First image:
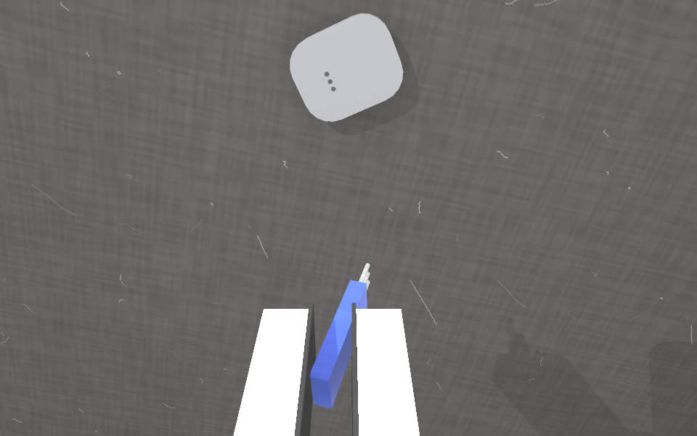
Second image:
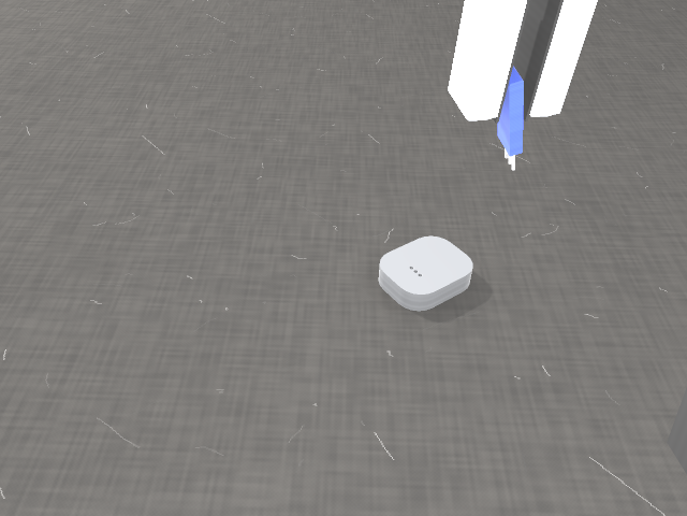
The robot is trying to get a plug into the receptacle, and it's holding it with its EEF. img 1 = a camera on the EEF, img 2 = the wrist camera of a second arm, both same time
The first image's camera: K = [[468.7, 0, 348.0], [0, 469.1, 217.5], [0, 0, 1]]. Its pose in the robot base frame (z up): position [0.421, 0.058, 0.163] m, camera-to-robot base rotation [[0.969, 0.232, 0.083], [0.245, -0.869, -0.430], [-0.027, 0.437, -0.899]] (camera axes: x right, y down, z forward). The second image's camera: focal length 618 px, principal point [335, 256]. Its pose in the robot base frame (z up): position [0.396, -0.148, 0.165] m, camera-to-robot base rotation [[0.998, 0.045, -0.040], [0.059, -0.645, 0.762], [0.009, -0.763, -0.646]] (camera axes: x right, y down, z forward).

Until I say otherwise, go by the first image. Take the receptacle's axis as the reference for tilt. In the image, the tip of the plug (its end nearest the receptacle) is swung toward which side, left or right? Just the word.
right

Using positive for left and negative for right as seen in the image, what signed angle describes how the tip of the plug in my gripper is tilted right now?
-14.5°

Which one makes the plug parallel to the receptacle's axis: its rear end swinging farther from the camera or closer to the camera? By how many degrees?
closer, 12.2°

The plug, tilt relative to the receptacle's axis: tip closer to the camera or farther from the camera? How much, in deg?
closer, 12.2°

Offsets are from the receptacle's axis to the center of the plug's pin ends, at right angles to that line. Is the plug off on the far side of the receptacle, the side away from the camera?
Yes

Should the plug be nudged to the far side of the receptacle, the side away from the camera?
No

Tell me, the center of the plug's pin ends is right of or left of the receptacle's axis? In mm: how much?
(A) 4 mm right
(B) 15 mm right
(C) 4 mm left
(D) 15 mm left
B

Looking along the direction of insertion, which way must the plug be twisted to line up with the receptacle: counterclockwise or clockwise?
counterclockwise

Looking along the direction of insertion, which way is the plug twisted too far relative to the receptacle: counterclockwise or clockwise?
clockwise
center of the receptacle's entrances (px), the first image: [330, 81]
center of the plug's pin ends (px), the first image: [367, 273]
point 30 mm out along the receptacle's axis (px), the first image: [323, 102]
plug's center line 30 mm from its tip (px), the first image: [322, 386]
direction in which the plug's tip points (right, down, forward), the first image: [0.29, -0.57, 0.77]
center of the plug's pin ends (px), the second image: [509, 163]
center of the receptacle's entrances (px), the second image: [415, 271]
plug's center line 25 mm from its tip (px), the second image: [509, 92]
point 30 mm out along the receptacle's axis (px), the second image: [423, 207]
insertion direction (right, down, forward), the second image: [-0.01, 0.76, 0.65]
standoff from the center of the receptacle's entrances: 65 mm
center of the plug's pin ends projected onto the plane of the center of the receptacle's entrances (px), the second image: [474, 324]
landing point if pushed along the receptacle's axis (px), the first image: [366, 171]

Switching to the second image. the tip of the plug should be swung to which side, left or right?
left

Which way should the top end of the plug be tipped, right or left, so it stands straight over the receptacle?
It should be tipped right.
